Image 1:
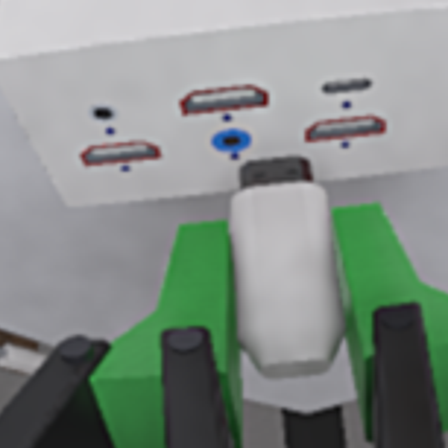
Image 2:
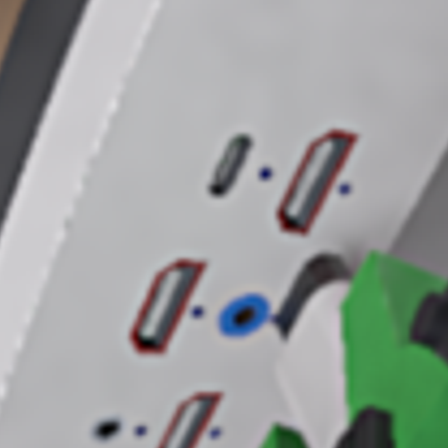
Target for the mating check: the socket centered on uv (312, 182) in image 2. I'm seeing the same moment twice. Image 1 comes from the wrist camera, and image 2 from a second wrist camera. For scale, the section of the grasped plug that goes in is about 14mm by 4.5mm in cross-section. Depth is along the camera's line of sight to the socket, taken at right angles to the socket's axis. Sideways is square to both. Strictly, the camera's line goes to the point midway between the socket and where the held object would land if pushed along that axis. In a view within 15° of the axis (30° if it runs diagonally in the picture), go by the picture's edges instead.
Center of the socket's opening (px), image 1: [345, 128]
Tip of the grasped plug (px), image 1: [274, 164]
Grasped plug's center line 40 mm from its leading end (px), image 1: [293, 351]
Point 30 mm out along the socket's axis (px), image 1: [371, 267]
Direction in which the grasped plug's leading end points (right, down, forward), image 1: [-0.06, -0.72, 0.69]
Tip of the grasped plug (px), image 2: [302, 292]
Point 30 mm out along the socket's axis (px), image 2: [431, 329]
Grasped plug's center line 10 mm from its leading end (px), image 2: [328, 339]
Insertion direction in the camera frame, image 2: [-0.44, -0.55, 0.71]
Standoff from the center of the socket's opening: 4 mm
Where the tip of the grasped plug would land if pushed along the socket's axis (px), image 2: [289, 274]
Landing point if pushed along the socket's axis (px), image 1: [272, 147]
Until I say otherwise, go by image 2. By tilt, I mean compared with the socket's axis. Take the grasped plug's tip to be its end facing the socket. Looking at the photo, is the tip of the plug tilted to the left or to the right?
To the right.
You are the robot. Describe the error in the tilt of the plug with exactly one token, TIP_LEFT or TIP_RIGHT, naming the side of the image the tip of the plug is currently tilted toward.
TIP_RIGHT
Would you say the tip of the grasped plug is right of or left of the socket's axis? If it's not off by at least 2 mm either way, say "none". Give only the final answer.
Left
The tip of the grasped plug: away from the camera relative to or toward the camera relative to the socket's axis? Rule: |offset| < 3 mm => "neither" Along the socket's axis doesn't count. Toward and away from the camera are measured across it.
Away
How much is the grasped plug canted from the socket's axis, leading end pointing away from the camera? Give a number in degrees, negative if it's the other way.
5
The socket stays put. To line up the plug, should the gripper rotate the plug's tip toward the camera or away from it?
Rotate the tip 5° toward the camera.
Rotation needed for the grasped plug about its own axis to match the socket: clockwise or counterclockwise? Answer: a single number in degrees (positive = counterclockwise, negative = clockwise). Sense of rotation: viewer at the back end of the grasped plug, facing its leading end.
0
